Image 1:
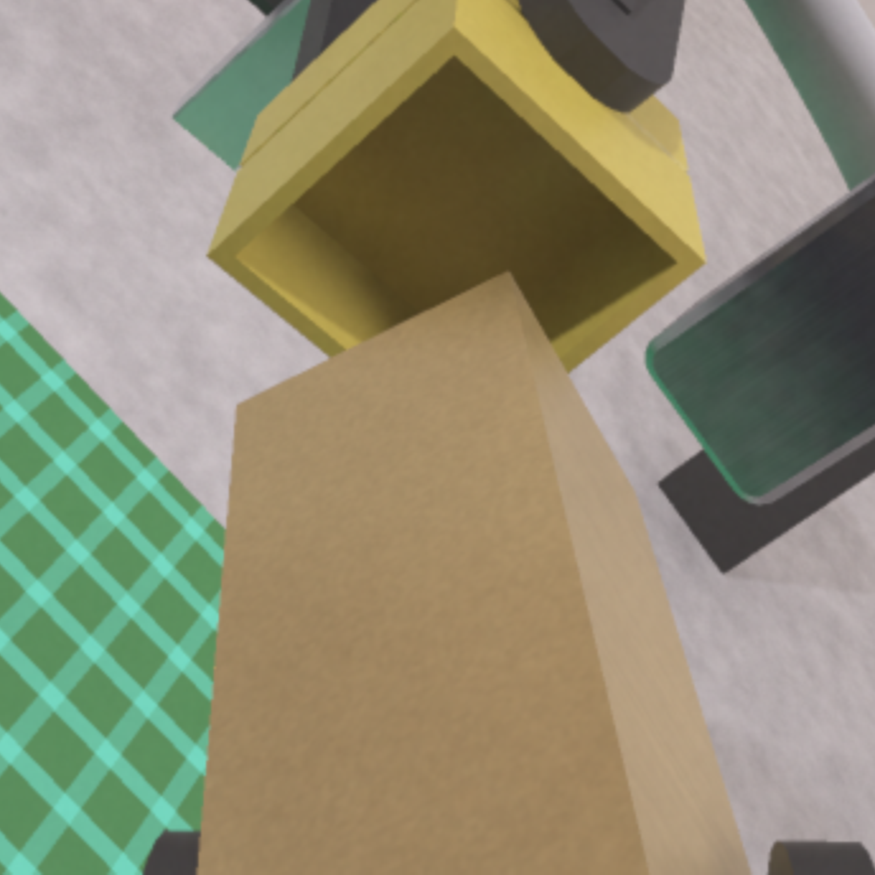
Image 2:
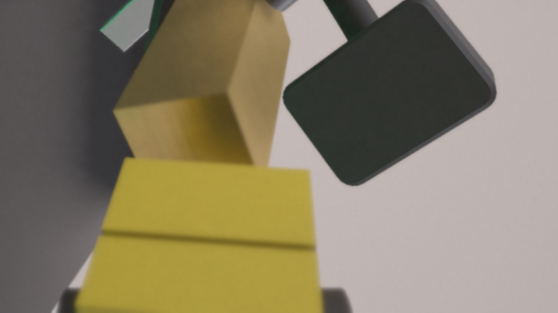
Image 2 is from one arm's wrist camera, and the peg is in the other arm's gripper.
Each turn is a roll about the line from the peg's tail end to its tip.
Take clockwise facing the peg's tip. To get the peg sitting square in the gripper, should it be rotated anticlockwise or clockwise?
Anticlockwise

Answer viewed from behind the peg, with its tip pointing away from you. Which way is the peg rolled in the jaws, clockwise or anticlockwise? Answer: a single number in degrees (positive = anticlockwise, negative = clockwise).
27

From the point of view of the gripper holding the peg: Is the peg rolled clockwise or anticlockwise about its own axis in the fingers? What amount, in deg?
27° anticlockwise

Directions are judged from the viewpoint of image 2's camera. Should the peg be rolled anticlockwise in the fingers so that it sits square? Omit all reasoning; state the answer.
Yes
